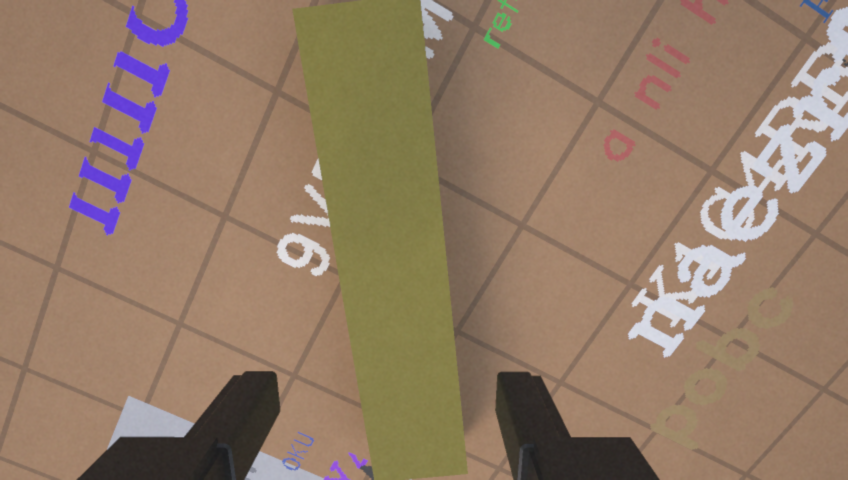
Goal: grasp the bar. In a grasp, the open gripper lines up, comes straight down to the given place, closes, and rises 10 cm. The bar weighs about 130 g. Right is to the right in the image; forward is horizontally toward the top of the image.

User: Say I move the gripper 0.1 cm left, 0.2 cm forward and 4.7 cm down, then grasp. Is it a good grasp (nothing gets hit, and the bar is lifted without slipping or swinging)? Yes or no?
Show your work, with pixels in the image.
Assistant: Open fingertips: (319, 314) and (473, 314)
Their height above the table: 1.1 cm
Way in: clear.
The fingers overlap it by 1.0 cm from their tips.
Width at the pads: 4.0 cm
Once gripped, the pads press on it about 5° from head-on.
Weight: about 130 g
Center of mass: (395, 268), 2.0 cm horizontally from the middle of where it's gripped
The pads can hold that.
Answer: Yes

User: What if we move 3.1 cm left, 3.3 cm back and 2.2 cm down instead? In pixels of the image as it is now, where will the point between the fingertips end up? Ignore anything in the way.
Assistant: (309, 432)

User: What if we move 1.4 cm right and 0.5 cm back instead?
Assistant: (436, 408)

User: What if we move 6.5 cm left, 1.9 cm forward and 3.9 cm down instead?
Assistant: (218, 281)

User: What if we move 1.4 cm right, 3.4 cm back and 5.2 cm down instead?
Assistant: (432, 384)
